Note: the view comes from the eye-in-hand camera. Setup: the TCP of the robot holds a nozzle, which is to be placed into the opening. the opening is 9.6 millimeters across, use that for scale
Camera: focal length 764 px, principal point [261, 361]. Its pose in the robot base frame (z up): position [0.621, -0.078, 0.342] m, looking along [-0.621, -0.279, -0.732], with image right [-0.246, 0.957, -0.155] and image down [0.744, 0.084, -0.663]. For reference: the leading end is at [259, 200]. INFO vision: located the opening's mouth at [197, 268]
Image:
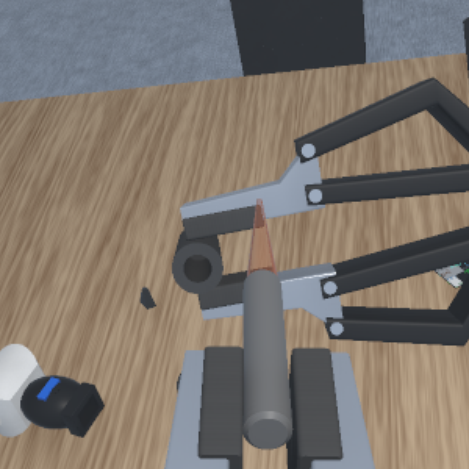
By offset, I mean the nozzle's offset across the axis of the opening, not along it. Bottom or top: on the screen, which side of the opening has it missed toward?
top
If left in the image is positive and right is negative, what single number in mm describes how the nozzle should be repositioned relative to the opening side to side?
+19 mm
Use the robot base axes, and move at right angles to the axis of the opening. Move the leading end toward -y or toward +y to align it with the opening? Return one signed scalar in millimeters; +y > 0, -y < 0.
-18
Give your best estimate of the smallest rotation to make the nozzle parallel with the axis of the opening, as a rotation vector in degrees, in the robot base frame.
[4, -18, 6]
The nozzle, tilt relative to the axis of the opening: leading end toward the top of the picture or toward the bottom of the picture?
Up
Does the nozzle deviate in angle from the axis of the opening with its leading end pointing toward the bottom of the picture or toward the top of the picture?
Up
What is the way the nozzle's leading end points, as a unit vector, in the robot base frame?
[-0.93, -0.29, -0.23]
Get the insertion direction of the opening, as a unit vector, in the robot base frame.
[-0.78, -0.36, -0.51]
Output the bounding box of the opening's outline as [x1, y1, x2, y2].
[183, 254, 211, 282]
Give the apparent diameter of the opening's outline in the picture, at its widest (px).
28 px
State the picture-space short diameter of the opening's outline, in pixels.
28 px
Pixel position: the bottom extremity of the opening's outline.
[197, 282]
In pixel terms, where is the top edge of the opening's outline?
[197, 254]
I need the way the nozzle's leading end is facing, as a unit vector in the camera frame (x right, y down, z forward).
[-0.02, -0.57, 0.82]
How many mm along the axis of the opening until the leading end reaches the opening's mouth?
Can't tell exactly from nearly end-on: probably 9 to 36 mm. A side view would settle it.
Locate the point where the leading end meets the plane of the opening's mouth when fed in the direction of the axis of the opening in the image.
[254, 196]
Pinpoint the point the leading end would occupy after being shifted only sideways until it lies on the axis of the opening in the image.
[197, 279]
